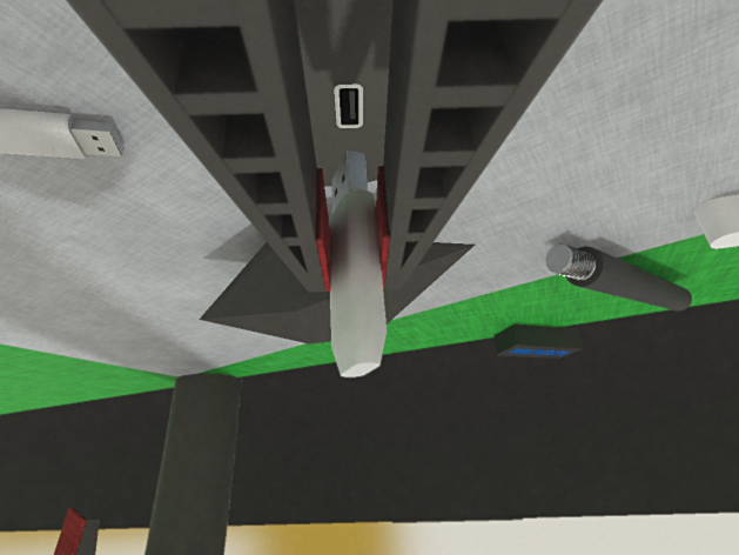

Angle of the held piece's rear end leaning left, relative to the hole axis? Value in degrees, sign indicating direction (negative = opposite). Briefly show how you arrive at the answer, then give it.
Tip at (347, 167)
30 mm back along its center line: (354, 283)
If it were straight, that would be at (351, 280)
The difference has a component of 2.7 px right
At about 4.84 px/mm, that's 2.7 / 4.84 = 0.6 mm
Its rear end leans asin(0.6 / 30) = 1° that way, so its tip points left
So: -1

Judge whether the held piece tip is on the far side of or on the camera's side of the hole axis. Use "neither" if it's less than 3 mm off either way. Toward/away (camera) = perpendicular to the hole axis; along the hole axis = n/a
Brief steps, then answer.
Tip at (347, 167), hole at (349, 107)
Gap along the axis ≈ 25.5 mm
Pushed straight in, it lands at (345, 92)
Its miss has a component of 15.0 px towards the camera
Scale that way ≈ 3.0 px/mm
Offset = 15.0 / 3.0 = 5.0 mm
So: Camera's side

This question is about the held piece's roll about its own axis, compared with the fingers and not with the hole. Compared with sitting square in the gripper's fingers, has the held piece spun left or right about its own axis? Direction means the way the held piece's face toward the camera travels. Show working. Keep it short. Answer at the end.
Across its tip, its midline runs from (338, 165) to (356, 169)
Square in the fingers, that would run from (338, 167) to (357, 166)
So it's rolled about 21° right
So: Right

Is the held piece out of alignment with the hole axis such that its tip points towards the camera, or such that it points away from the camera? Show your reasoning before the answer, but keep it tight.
Tip at (347, 167)
30 mm back along its center line: (354, 283)
If it were straight, that would be at (351, 280)
The difference has a component of 2.4 px away from the camera
At about 2.09 px/mm, that's 2.4 / 2.09 = 1.1 mm
Its rear end leans asin(1.1 / 30) = 2° that way, so its tip points towards the camera
So: Towards

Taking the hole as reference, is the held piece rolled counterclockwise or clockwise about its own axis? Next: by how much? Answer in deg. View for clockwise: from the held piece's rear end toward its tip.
Clockwise, 21 degrees

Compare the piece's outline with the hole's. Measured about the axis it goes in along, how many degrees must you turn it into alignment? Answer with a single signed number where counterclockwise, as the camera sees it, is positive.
+21 degrees

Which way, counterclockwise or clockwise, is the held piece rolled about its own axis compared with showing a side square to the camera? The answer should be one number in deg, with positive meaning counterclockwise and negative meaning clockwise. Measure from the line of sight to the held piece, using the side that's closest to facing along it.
-21

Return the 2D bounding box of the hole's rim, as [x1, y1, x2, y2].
[338, 87, 359, 125]

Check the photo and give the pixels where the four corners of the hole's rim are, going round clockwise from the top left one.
(338, 88), (358, 87), (359, 124), (340, 125)

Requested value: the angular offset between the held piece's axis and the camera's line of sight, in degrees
51 degrees

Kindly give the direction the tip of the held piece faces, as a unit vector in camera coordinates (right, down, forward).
[-0.06, -0.90, 0.43]
